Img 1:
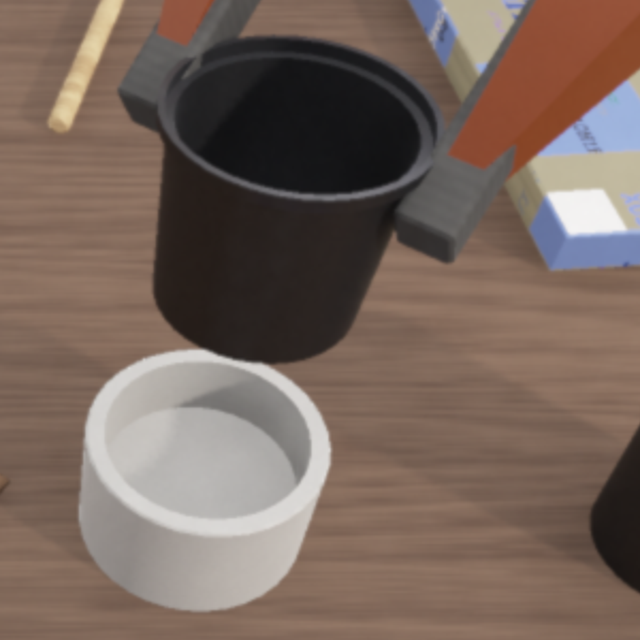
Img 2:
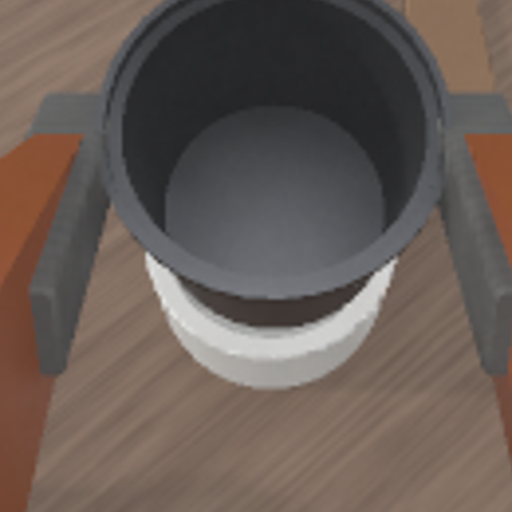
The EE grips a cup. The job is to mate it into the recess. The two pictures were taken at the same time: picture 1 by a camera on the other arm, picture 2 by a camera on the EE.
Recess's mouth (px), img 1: (207, 436)
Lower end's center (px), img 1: (253, 292)
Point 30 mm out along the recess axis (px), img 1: (235, 306)
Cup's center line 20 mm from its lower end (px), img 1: (281, 182)
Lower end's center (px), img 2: (274, 208)
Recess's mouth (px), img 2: (271, 226)
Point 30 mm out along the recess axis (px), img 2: (270, 153)
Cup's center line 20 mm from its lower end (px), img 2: (274, 154)
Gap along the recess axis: 27.5 mm
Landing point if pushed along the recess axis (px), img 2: (274, 268)
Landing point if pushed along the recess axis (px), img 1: (226, 410)
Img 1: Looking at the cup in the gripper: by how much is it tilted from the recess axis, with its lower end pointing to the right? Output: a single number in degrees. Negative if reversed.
-0.9
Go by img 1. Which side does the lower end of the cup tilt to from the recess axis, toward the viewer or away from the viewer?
Toward
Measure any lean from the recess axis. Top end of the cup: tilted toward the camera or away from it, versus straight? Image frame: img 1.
Away
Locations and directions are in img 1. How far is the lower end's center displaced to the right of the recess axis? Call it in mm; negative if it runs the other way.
2.2
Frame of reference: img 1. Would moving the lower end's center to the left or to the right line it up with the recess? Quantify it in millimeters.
2.2 mm left
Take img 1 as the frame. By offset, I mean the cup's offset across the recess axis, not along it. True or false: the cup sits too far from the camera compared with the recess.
True
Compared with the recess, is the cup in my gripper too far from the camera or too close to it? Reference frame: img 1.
It's too far from the camera.
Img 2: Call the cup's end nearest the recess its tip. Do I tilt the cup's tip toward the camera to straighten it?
Yes.
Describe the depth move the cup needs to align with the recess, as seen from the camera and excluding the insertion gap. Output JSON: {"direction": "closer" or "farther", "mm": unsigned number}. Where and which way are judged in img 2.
{"direction": "farther", "mm": 6.9}
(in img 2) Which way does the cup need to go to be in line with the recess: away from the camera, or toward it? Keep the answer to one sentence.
It needs to go away from the camera.
